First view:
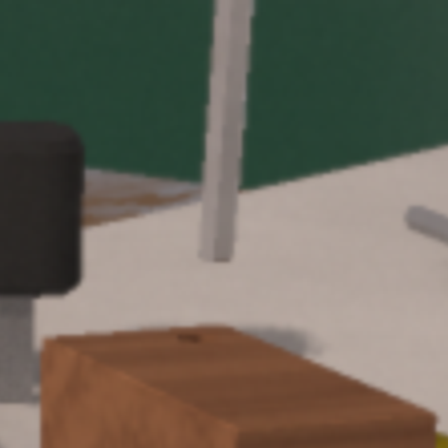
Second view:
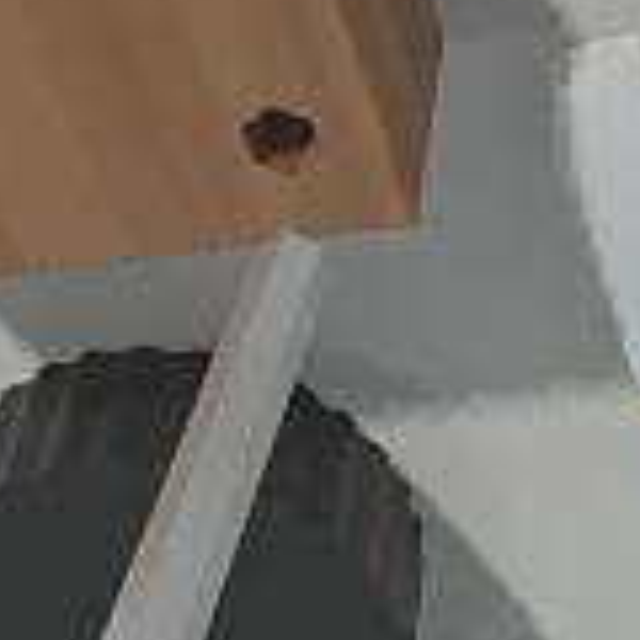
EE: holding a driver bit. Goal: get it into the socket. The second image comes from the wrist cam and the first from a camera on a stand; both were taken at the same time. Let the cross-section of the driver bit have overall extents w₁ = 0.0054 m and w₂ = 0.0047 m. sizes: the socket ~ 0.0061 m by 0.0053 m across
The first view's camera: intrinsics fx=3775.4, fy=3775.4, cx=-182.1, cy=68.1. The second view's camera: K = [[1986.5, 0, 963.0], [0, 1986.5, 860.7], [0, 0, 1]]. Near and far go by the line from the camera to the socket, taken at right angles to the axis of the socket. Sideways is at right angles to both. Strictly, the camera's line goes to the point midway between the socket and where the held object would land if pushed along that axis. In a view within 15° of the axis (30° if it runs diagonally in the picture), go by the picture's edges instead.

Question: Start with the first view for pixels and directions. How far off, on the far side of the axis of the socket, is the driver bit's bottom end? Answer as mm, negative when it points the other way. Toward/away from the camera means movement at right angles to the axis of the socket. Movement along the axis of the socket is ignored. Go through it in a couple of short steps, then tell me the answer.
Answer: The first view: tip at (216, 257), socket at (197, 337)
The second view: tip at (295, 259), socket at (283, 144)
Let g be the gap along the axis, d the offset away from the first view's camera, and s the offset to the right in the first view
s ≈ 2.3 mm
In the first view it looks 11.3 mm out along the axis: 0.98 g + 0.2 d = 11.3
In the second view it looks 2.6 mm across the axis (right is positive): 1.0 d + 0.05 s = 2.6
Solving: g = 11.0 mm, d = 2.5 mm
=> 2.5
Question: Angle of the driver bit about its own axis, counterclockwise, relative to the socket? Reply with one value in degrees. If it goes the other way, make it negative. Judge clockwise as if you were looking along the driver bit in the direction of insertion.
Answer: -5
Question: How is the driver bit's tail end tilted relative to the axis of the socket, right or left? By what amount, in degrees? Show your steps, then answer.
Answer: Tip at (216, 257)
30 mm back along its center line: (230, 50)
If it were straight, that would be at (221, 46)
The difference has a component of 9.5 px right
At about 7.23 px/mm, that's 9.5 / 7.23 = 1.3 mm
Its tail end leans asin(1.3 / 30) = 2° that way, so its tip points left
=> right, 2°
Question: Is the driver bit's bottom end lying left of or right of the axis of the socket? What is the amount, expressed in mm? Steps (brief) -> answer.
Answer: Tip at (216, 257), socket at (197, 337)
Gap along the axis ≈ 11.0 mm
Pushed straight in, it lands at (214, 334)
Its miss has a component of 16.2 px right
Scale that way ≈ 7.14 px/mm
Offset = 16.2 / 7.14 = 2.3 mm
=> right, 2.3 mm
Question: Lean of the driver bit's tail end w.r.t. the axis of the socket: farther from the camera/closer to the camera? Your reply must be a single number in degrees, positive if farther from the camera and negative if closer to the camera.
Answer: -5
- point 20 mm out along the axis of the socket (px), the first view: (201, 197)
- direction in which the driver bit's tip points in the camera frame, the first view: [-0.04, 0.97, 0.23]
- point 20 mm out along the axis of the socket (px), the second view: (248, 295)
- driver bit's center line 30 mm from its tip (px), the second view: (196, 526)
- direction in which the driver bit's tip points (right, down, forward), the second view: [0.00, -0.77, 0.64]
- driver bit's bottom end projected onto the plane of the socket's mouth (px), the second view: (312, 179)
